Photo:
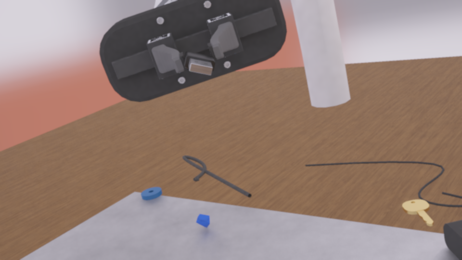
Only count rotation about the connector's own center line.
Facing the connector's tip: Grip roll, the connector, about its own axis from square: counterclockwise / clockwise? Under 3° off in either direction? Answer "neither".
clockwise

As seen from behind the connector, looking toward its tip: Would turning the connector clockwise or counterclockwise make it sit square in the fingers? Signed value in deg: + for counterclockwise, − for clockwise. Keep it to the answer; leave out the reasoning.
-30.6

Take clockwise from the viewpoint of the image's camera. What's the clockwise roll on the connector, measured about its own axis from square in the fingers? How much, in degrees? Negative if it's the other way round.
30.6
